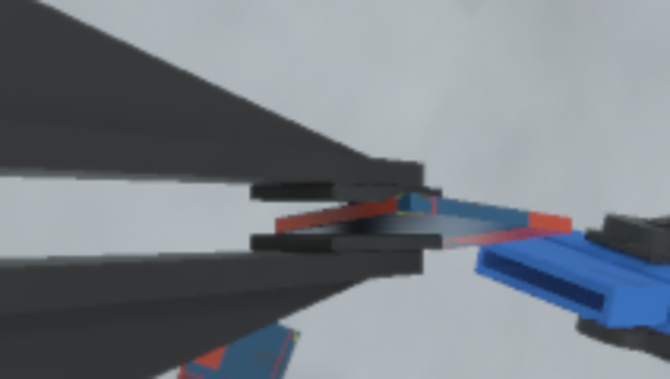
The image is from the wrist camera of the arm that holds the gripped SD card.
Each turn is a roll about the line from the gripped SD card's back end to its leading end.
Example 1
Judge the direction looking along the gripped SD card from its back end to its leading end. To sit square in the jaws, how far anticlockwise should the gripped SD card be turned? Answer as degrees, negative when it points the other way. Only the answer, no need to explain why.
-7
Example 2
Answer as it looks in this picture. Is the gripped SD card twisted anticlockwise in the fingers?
yes
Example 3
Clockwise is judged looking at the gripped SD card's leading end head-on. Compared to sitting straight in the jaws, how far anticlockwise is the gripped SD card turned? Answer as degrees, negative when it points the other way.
-7
